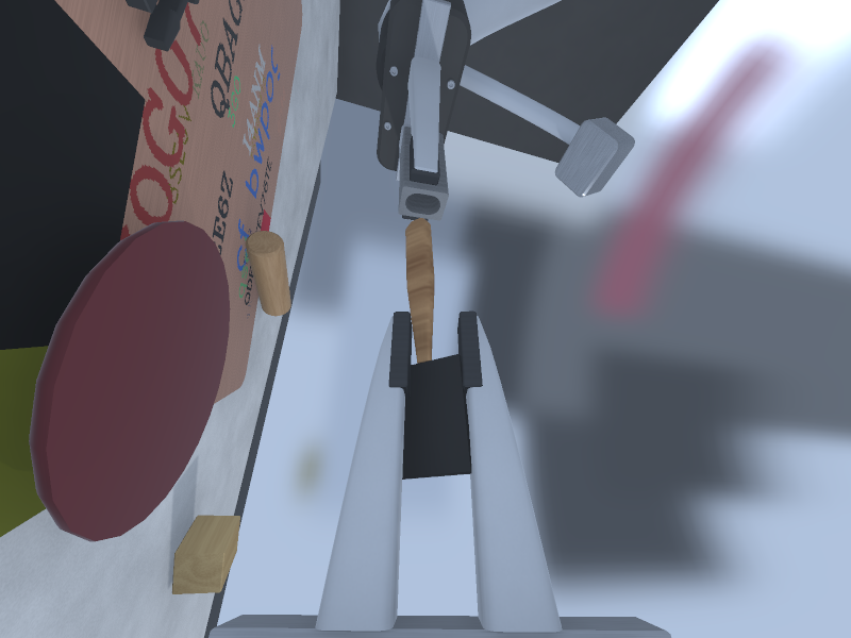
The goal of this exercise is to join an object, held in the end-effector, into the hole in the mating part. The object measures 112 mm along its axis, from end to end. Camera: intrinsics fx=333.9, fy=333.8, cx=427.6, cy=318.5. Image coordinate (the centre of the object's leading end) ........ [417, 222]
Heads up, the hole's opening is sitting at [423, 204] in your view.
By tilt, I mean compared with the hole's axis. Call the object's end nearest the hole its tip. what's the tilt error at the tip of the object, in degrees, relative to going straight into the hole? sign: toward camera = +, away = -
+5°

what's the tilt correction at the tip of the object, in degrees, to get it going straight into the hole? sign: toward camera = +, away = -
-5°

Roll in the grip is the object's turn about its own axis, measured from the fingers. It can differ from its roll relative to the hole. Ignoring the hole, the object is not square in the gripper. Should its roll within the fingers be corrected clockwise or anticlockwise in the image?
Clockwise

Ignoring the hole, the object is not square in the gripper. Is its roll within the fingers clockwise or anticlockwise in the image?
Anticlockwise

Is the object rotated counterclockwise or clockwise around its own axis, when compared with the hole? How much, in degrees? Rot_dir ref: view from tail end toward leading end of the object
counterclockwise, 40 deg

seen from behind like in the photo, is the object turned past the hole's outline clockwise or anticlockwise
anticlockwise

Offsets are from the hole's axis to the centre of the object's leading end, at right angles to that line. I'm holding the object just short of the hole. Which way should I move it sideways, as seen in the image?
Right.

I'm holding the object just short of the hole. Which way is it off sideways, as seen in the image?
Left.

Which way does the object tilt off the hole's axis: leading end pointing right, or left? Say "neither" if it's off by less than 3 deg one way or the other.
neither
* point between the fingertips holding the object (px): [434, 320]
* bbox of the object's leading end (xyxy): [410, 217, 425, 226]
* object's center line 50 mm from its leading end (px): [422, 311]
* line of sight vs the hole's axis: 38 deg
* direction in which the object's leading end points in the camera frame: [-0.05, -0.88, 0.47]

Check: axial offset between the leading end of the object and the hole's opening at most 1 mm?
no
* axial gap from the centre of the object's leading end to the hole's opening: 14.2 mm
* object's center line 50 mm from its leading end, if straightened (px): [419, 306]
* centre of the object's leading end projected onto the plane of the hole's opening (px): [417, 203]
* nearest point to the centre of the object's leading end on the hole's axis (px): [423, 223]
